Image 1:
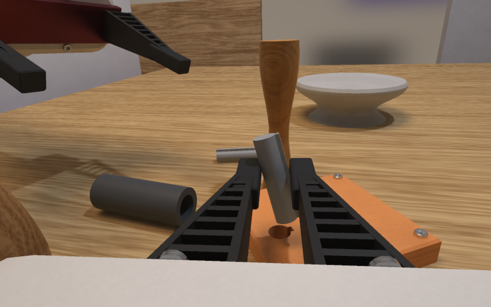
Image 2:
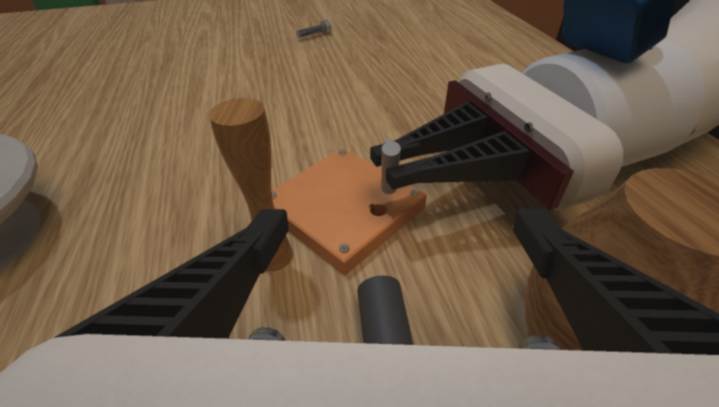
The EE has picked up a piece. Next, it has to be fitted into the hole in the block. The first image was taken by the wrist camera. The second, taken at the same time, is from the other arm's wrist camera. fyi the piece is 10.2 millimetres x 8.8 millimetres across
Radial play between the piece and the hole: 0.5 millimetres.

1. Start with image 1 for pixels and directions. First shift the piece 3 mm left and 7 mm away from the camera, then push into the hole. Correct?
No. Tilt the piece's upper end 15 degrees right and 7 degrees towards the camera, pivoting on its bottom. Twist it 25 degrees counterclockwise, as seen from its upper end. Then make that move, and push it straight in.
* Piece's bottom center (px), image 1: [286, 218]
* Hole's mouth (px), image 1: [279, 231]
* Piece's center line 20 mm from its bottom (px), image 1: [273, 172]
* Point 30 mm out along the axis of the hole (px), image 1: [279, 169]
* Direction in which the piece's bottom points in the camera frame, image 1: [0.28, 0.93, 0.22]
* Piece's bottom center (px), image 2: [389, 187]
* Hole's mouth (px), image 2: [378, 209]
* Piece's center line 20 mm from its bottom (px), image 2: [390, 166]
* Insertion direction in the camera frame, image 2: [0.01, 0.73, 0.68]
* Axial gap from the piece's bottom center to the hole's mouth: 12 mm
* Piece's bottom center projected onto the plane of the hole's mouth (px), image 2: [388, 203]
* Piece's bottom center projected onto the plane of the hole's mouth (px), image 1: [286, 242]
